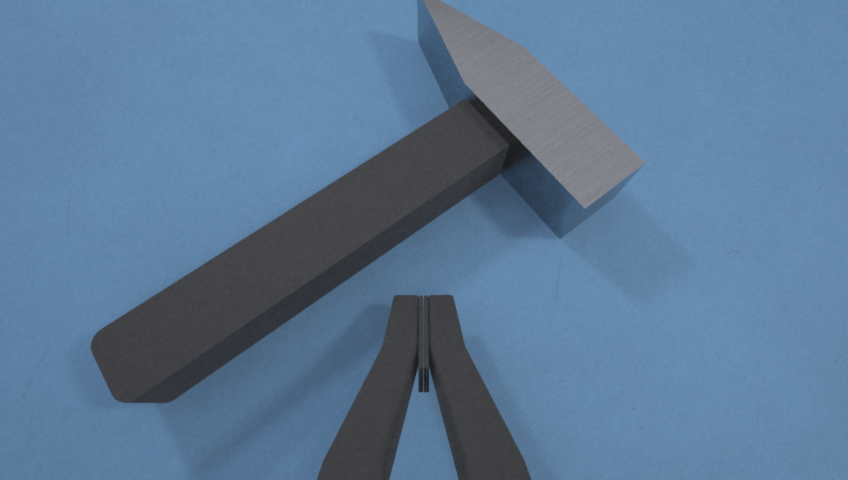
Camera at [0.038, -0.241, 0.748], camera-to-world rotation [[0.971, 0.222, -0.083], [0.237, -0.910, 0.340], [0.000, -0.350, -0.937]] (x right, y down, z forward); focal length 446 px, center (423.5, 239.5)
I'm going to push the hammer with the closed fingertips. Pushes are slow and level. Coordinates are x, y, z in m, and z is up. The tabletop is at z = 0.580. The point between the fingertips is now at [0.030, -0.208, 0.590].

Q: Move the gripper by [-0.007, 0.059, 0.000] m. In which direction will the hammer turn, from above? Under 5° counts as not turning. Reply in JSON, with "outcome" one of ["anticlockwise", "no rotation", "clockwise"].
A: {"outcome": "clockwise"}
